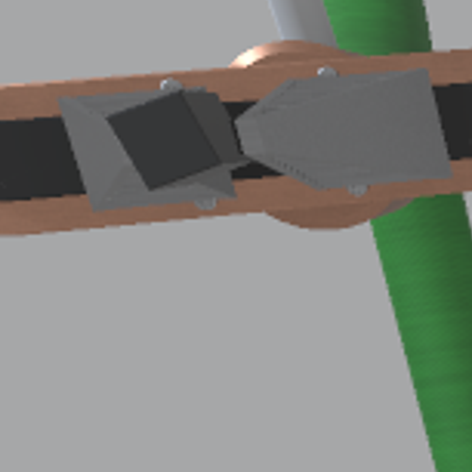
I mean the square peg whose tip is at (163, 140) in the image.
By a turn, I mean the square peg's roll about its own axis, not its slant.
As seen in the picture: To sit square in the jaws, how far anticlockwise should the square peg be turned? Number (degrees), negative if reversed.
-15

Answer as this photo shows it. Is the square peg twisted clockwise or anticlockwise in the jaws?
anticlockwise

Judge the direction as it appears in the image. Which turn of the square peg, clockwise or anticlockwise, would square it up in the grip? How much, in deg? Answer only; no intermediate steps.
clockwise, 15 deg
